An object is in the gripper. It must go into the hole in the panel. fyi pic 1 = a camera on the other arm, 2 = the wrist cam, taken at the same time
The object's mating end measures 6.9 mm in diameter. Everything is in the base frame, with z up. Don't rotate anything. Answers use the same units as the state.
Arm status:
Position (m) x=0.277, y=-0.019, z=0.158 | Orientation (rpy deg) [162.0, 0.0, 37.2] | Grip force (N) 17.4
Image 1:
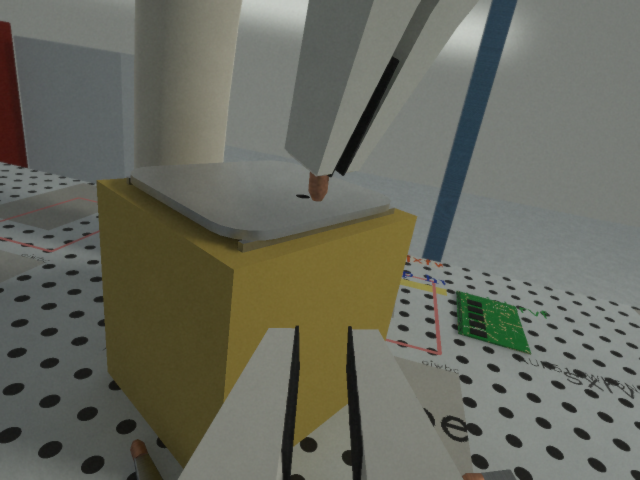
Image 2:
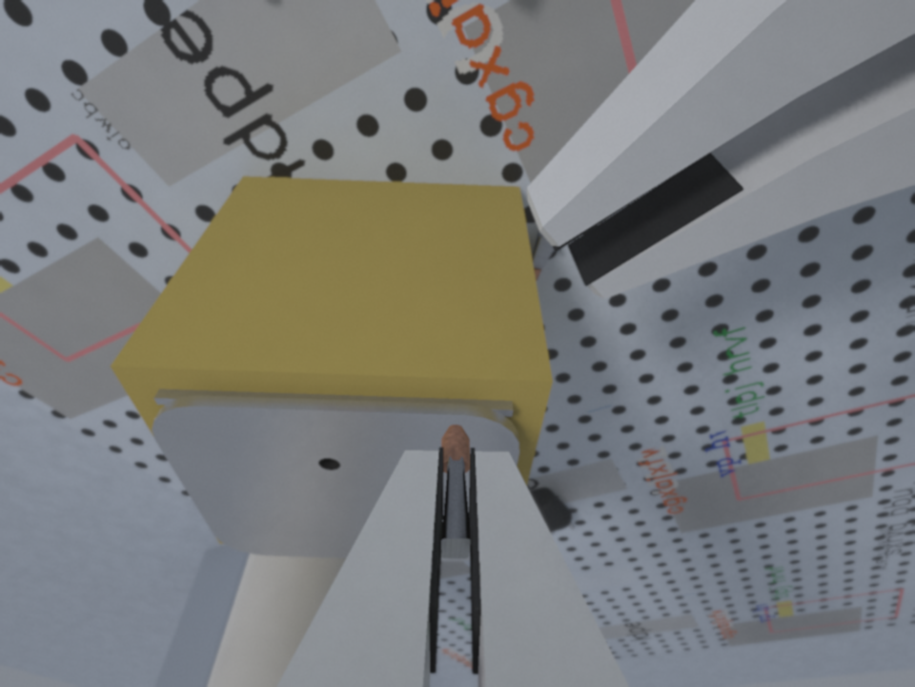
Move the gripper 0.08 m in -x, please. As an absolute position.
x=0.197, y=-0.019, z=0.158
